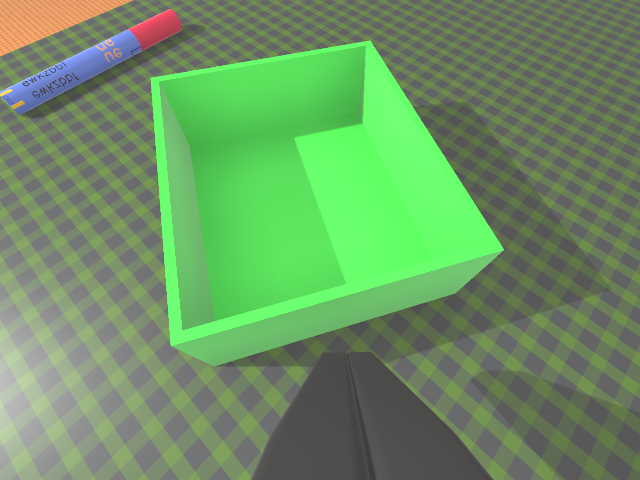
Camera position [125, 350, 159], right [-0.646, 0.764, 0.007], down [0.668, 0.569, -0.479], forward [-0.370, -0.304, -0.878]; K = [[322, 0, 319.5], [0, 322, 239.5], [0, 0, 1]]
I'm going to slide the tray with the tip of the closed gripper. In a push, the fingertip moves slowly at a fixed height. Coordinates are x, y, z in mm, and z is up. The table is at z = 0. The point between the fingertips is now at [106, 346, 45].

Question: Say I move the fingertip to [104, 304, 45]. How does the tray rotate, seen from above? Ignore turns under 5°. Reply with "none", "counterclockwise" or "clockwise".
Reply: clockwise

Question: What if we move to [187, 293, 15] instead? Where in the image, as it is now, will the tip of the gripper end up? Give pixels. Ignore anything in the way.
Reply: [96, 448]

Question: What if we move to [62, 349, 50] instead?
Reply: [426, 267]

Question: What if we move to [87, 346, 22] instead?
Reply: [369, 330]

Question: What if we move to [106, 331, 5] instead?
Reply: [314, 349]
